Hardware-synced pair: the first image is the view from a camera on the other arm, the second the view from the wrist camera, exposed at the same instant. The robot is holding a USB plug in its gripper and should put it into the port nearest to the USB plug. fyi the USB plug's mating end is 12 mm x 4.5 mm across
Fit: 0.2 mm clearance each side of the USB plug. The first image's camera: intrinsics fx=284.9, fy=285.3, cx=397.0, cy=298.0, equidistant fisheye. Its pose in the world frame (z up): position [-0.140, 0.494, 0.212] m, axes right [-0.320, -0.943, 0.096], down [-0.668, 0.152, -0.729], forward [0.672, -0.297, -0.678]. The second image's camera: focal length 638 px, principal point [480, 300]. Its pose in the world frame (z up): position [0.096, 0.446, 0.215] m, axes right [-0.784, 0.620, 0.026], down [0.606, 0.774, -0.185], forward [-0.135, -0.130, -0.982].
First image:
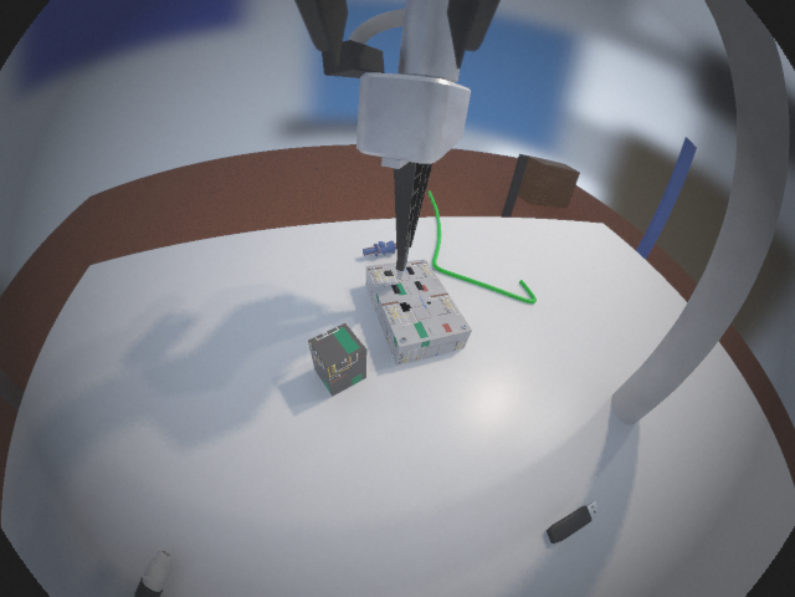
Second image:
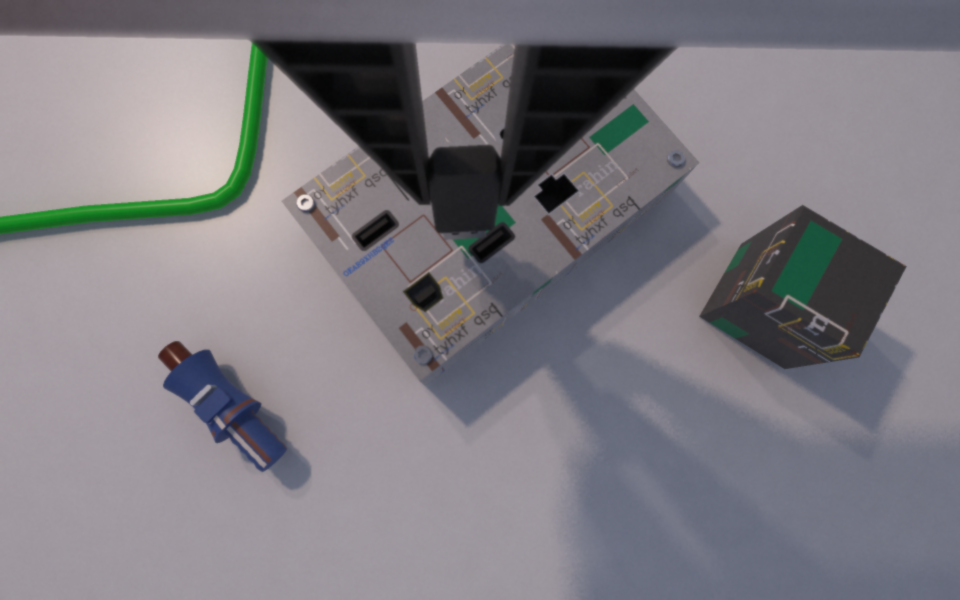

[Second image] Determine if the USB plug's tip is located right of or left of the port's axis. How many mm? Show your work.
Tip at [464, 231], port at [491, 242]
Gap along the axis ≈ 10.6 mm
Pushed straight in, it lands at [464, 241]
Its miss has a component of 27.7 px left
Scale that way ≈ 3.27 px/mm
Offset = 27.7 / 3.27 = 8.5 mm
=> Left, 8.5 mm
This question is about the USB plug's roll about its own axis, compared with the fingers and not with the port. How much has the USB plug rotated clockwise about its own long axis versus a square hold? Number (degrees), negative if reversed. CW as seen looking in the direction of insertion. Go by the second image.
-4
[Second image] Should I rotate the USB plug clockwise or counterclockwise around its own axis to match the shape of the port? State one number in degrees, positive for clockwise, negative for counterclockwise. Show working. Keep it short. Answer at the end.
Across its tip, its midline runs from [443, 232] to [484, 230]
Matched to the port, that would run from [447, 243] to [480, 219]
So it's rolled about 34° clockwise
=> -34
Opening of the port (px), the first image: [395, 289]
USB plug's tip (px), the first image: [400, 276]
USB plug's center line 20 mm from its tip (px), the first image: [402, 259]
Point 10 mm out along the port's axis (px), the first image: [396, 281]
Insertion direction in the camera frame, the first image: [-0.10, 0.73, 0.68]
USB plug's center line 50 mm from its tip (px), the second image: [464, 162]
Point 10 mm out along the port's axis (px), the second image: [493, 233]
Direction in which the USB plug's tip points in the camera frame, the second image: [-0.03, 0.19, 0.98]
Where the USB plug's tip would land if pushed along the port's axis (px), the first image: [399, 284]
